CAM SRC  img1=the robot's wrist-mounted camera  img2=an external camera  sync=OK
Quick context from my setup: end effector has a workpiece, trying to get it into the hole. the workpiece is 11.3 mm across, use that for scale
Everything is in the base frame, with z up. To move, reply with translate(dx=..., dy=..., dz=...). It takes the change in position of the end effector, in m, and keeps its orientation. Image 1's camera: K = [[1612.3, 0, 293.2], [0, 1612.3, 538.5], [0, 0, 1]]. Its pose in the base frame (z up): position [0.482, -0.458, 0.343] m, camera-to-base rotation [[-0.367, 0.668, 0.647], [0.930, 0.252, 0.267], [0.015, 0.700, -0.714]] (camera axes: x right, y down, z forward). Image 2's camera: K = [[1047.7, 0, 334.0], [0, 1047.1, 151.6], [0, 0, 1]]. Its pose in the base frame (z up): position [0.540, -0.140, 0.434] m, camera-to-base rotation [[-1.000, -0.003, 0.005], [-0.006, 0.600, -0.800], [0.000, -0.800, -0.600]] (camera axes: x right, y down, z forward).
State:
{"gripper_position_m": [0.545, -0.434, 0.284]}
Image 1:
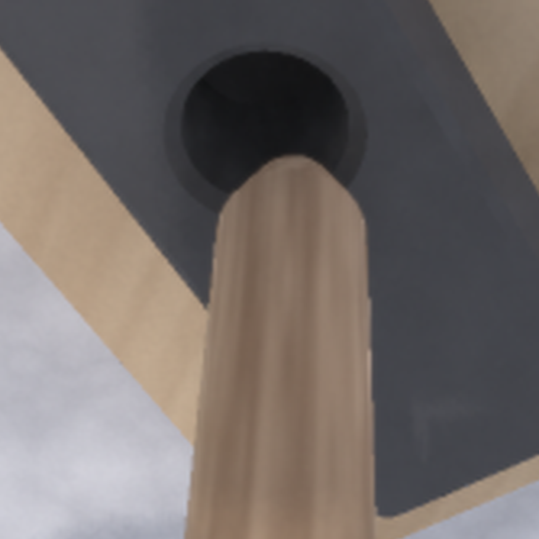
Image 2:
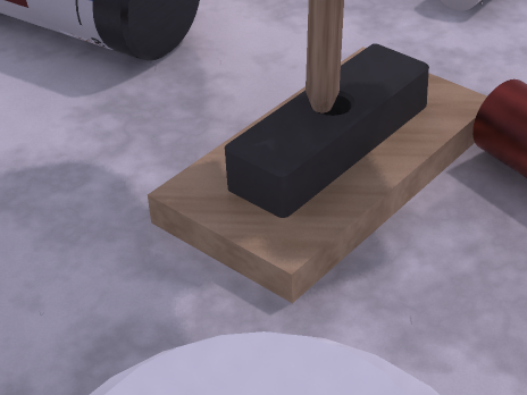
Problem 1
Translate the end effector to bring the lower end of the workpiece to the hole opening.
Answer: translate(dx=-0.004, dy=-0.004, dz=0.000)

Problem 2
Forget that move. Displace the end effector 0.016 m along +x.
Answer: translate(dx=0.016, dy=0.000, dz=0.000)
